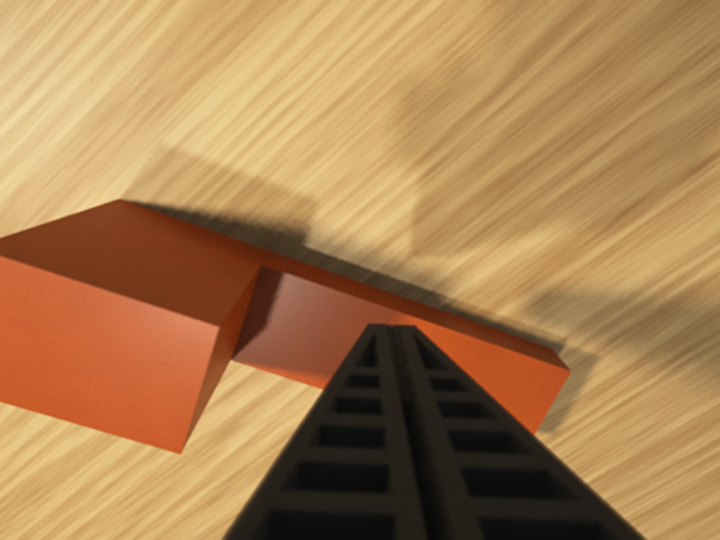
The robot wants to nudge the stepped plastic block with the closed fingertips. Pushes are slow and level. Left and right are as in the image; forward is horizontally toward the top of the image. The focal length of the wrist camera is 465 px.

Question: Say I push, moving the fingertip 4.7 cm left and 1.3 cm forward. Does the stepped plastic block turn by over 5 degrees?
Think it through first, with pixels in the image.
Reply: The push goes from [390, 348] to [192, 299].
In the image, it goes mostly left.
The center of mass is at [246, 325]. Projected to the push's height, it's at [219, 374].
The push's line passes above the center of mass.
Pushing left, above the center of mass, turns it counterclockwise.
Answer: Yes.
